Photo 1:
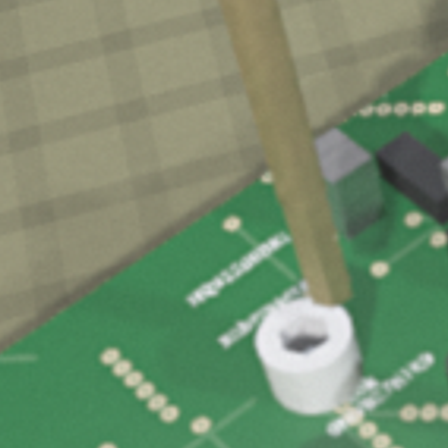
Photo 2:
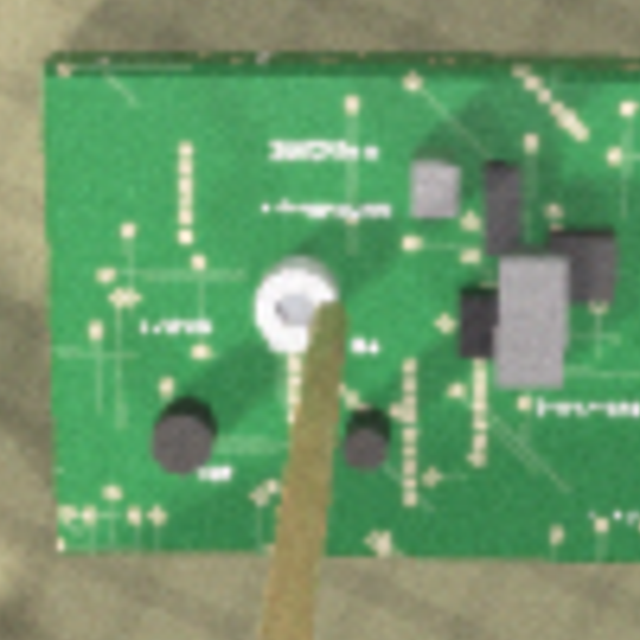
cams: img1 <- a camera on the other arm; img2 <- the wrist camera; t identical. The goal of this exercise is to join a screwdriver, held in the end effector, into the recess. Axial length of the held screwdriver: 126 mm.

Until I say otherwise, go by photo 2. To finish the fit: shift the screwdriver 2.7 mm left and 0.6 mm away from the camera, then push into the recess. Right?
Yes. It's already straight, so go ahead.
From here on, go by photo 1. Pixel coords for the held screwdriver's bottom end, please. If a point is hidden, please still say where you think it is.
(330, 293)
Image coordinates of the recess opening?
(304, 334)
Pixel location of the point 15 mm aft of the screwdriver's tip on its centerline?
(286, 136)
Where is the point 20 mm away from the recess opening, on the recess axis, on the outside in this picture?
(233, 121)
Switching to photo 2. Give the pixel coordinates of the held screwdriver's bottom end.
(329, 315)
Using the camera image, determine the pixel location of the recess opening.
(295, 309)
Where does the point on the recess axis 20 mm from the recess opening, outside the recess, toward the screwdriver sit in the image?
(280, 384)
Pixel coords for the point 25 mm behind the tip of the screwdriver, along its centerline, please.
(315, 419)
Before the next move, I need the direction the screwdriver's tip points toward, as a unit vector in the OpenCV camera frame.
[0.09, -0.48, 0.87]
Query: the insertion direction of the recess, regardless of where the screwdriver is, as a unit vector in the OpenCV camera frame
[0.10, -0.46, 0.88]
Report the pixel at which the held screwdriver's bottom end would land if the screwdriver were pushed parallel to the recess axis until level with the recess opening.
(330, 308)
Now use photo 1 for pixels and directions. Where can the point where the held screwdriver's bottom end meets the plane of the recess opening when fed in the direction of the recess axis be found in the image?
(335, 310)
